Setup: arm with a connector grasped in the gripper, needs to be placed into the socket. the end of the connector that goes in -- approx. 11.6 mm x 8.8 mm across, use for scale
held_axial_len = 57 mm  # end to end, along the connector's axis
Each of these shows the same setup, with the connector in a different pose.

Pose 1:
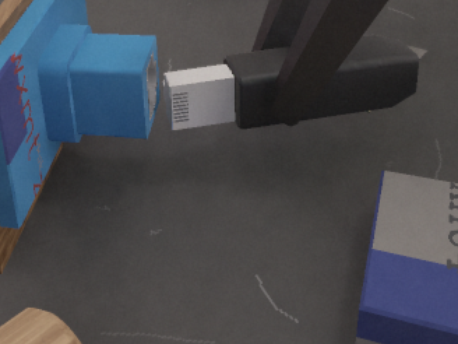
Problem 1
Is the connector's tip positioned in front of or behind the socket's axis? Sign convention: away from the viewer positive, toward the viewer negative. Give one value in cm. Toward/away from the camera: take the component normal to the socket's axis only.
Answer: 0.46

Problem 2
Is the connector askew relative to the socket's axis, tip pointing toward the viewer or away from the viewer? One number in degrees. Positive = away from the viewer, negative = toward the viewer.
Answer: -18

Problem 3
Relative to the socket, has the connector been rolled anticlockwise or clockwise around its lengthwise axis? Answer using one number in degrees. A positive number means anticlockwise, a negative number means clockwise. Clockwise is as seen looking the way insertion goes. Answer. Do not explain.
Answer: -2

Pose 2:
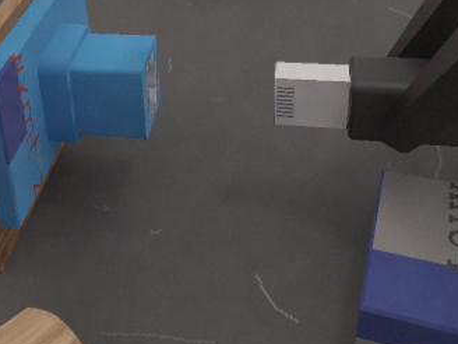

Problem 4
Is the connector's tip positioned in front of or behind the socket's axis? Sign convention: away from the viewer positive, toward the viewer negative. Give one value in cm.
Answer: 0.00

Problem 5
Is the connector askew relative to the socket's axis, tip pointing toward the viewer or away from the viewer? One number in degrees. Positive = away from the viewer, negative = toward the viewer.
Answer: 0

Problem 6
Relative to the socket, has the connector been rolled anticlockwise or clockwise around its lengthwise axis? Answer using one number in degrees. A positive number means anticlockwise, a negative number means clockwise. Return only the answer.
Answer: 0

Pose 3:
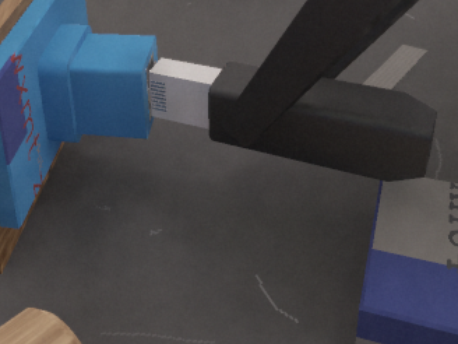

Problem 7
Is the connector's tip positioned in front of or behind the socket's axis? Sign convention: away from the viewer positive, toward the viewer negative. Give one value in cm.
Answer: 0.00

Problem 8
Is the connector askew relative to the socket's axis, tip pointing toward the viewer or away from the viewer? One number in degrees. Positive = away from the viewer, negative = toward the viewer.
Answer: 12

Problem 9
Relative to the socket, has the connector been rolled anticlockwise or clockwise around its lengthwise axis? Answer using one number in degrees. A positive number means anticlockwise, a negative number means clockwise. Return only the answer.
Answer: 0

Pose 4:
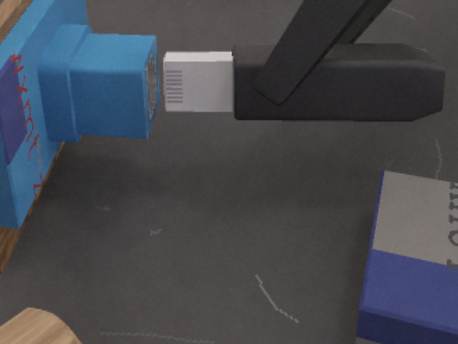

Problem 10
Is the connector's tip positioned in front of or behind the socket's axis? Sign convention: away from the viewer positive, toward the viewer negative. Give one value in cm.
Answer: -0.11

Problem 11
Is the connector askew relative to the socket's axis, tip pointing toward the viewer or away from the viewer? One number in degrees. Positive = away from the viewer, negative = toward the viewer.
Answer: -6

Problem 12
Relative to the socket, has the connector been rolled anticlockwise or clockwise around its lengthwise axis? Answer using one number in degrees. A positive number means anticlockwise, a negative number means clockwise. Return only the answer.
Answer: -12

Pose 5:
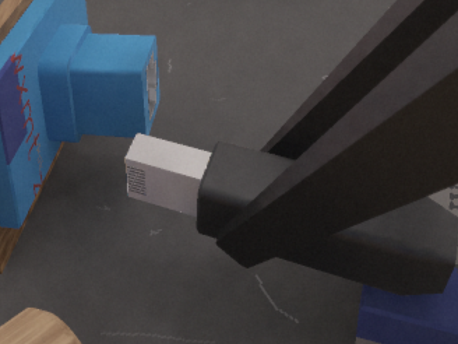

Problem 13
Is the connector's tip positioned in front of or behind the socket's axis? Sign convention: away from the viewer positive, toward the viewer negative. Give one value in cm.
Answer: -2.16

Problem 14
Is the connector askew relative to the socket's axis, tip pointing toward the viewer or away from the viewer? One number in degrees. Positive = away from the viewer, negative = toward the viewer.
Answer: 4

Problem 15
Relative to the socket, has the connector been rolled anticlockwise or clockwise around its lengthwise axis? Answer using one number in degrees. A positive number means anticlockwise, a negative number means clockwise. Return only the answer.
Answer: 12

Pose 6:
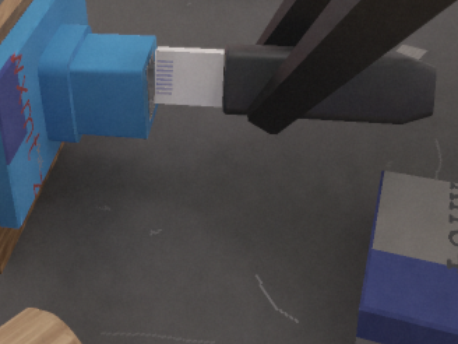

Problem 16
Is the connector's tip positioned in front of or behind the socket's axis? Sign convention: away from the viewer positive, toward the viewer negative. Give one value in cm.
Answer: -0.30

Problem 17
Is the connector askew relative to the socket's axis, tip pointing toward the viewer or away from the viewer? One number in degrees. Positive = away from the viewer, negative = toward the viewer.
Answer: -7

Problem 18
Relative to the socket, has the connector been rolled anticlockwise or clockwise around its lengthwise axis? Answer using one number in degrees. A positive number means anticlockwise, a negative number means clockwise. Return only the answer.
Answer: -22

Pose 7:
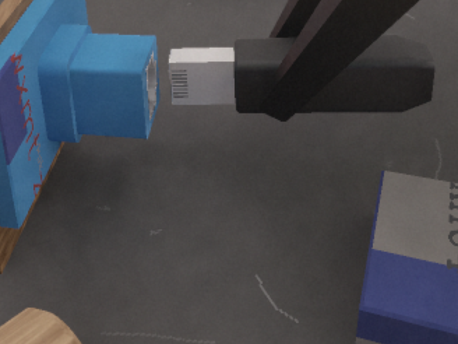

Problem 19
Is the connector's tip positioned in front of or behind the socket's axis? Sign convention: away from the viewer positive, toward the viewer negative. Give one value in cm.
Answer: 1.03

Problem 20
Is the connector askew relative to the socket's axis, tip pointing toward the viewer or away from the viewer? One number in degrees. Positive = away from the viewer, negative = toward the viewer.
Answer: -4

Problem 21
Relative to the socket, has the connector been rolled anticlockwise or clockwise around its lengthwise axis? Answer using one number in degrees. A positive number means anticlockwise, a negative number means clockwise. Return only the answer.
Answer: 0

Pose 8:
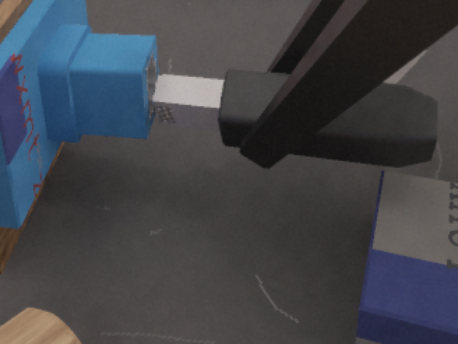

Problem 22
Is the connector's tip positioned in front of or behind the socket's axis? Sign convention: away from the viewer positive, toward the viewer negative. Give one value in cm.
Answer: 0.20

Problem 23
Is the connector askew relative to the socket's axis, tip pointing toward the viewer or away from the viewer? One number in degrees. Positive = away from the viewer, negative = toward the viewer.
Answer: 4

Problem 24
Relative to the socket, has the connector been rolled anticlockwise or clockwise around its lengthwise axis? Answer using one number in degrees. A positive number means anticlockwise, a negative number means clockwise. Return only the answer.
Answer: 29
